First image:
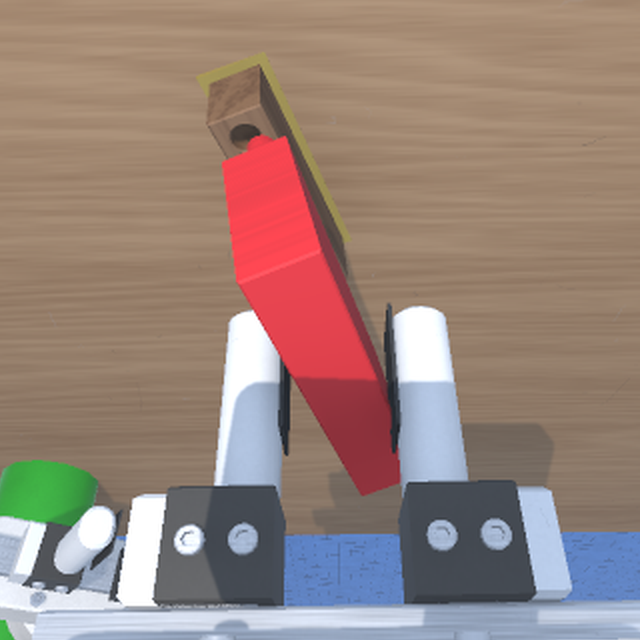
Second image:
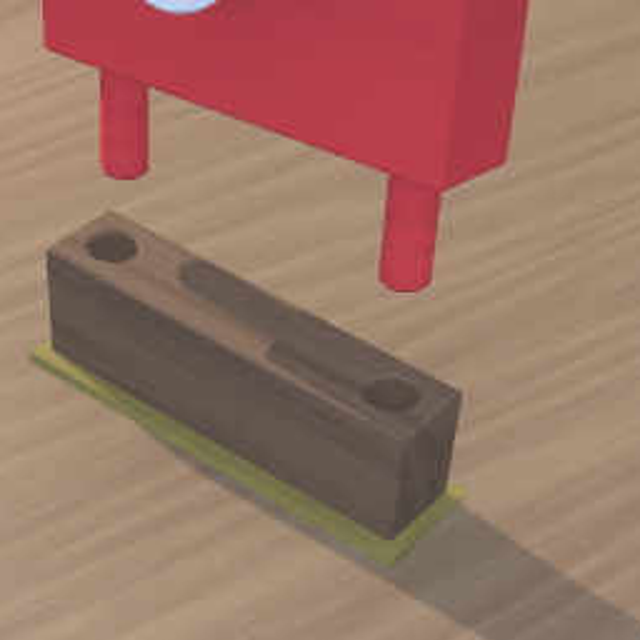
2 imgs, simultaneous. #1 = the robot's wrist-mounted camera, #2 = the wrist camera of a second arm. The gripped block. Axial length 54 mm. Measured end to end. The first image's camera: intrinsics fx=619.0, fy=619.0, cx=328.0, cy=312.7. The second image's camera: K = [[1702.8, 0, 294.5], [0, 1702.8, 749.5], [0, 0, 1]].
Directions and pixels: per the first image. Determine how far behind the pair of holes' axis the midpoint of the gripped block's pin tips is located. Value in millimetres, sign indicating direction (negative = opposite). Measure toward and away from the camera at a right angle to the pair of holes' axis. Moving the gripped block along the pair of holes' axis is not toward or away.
-3.0

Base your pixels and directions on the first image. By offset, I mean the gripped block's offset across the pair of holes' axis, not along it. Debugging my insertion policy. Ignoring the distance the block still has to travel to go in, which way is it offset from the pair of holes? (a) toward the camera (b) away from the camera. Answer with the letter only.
a

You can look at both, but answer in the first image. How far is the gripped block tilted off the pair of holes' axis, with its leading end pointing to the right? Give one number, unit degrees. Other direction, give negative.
-6

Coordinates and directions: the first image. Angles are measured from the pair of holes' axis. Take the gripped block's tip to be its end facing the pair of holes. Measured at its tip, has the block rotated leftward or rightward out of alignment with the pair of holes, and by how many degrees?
Leftward, 6°

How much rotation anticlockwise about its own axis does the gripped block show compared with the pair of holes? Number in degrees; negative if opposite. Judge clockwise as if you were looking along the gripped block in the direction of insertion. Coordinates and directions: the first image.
-2

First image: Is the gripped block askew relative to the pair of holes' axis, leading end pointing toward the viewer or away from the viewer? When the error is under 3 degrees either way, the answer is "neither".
Away

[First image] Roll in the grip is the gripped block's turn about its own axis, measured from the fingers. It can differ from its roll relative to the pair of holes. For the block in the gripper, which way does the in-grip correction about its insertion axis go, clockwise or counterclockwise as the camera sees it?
clockwise

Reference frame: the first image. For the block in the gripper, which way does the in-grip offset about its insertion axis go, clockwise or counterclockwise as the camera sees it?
counterclockwise

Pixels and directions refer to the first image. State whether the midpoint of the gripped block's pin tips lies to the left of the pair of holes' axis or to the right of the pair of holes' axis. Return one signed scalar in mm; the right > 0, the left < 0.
2.9

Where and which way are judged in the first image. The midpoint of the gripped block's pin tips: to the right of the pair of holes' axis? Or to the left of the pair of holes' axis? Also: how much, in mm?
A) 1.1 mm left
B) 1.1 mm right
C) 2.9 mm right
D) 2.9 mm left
C

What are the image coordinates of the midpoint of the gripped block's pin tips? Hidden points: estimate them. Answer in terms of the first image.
[300, 232]

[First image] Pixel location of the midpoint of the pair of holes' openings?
[286, 212]

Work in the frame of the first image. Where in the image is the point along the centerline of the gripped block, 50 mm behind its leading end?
[341, 382]

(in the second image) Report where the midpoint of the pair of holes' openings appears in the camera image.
[247, 316]

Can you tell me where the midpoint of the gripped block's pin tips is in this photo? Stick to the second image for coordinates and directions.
[257, 225]

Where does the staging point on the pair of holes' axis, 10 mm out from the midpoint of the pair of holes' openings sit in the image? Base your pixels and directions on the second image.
[250, 252]

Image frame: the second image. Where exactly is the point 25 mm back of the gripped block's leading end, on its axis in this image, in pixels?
[267, 27]

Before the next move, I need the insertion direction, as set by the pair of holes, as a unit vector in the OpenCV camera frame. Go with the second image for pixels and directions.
[-0.06, 0.63, 0.77]

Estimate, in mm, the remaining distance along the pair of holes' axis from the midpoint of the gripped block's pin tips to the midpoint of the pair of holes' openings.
11.3 mm

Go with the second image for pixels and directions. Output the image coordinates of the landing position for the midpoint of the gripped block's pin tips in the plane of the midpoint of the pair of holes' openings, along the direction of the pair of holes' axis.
[254, 298]

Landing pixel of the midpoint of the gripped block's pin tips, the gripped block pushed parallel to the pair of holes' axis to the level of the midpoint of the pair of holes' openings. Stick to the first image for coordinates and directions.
[297, 202]
